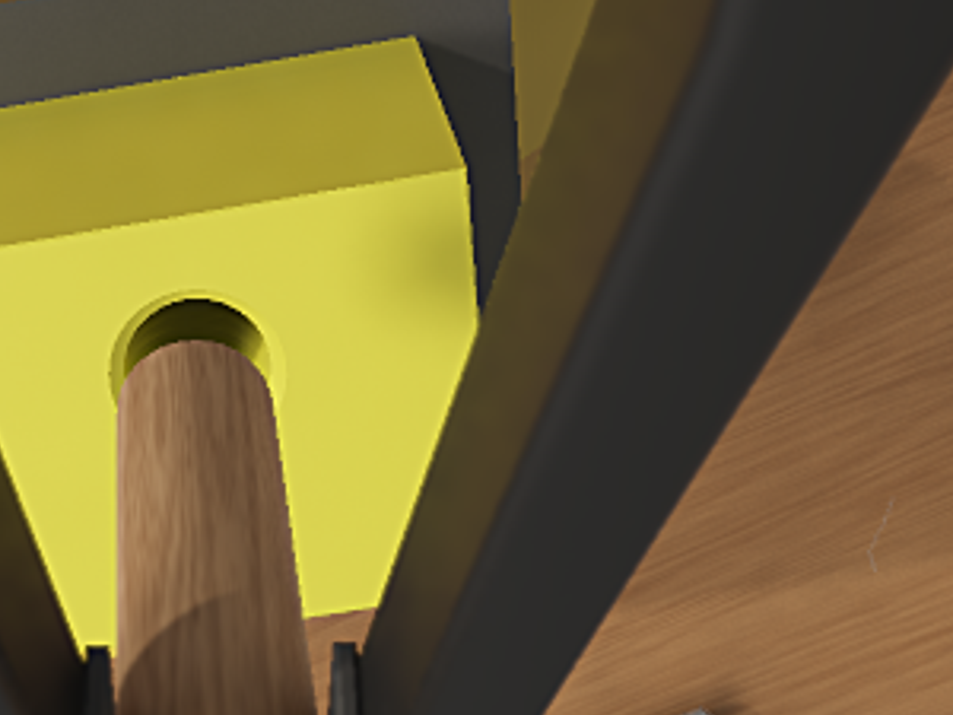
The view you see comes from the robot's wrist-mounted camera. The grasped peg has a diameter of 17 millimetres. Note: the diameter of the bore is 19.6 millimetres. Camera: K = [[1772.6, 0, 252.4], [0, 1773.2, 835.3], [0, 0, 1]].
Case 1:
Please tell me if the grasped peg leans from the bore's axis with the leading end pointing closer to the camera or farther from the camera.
Closer
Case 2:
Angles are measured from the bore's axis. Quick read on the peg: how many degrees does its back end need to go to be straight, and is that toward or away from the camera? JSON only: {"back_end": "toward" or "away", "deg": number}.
{"back_end": "toward", "deg": 2}
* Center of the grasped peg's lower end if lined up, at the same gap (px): [202, 528]
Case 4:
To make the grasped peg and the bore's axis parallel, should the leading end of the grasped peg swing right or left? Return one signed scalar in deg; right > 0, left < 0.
1
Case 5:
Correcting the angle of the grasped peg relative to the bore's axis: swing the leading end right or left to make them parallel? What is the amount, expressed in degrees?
Right, 1°
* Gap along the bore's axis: 40.8 mm
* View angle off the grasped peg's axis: 27°
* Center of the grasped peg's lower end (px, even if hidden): [194, 405]
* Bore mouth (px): [197, 375]
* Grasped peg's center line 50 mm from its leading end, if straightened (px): [202, 658]
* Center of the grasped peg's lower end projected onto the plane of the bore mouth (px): [190, 264]
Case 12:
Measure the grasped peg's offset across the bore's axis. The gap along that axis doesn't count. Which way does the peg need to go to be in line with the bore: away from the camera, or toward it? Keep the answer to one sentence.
It needs to go away from the camera.
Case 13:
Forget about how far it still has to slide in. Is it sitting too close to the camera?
Yes
